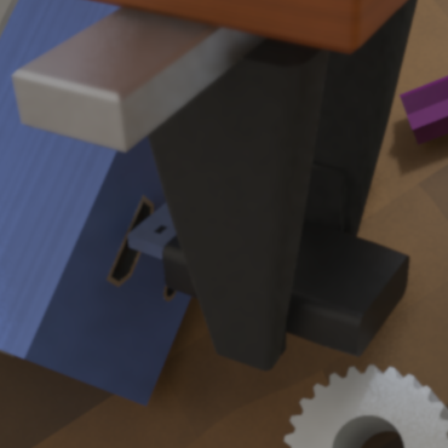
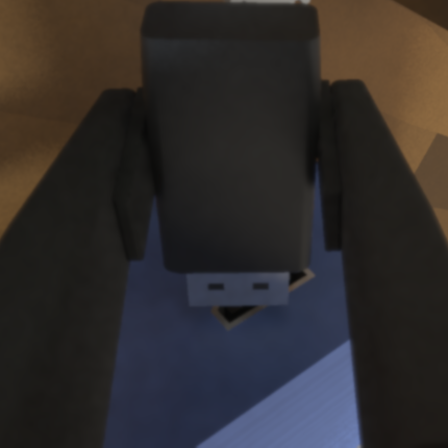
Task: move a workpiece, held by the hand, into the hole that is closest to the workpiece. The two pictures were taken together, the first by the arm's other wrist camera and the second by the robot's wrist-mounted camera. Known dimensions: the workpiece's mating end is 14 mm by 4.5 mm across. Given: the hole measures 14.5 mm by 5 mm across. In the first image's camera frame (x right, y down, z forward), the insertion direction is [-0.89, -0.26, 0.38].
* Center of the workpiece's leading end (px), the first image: (152, 224)
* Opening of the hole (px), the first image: (133, 243)
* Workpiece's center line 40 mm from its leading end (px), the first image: (357, 295)
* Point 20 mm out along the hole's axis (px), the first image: (231, 273)
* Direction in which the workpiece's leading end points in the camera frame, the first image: [-0.87, -0.30, 0.39]
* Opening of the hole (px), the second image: (259, 288)
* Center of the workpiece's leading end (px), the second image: (239, 294)
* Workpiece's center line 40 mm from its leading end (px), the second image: (232, 57)
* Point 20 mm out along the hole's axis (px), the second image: (254, 191)
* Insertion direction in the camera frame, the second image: [-0.02, 0.76, 0.65]
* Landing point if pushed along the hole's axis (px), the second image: (240, 305)
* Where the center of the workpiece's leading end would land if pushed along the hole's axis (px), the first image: (140, 220)
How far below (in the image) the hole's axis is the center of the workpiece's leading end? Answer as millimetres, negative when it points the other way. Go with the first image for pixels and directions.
-4.2
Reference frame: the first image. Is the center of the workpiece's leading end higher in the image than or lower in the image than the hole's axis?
Higher
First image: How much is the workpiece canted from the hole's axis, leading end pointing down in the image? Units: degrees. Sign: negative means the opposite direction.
-2
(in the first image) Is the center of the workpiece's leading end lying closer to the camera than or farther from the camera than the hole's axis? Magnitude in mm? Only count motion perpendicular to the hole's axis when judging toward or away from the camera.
Farther, 0.1 mm
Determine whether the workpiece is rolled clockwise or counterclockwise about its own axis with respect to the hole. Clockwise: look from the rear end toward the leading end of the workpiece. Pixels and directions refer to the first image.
Clockwise
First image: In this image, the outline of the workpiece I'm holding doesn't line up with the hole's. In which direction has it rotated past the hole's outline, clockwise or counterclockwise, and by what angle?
Clockwise, 37°.
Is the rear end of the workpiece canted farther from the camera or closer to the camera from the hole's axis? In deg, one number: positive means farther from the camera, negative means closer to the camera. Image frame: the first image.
0
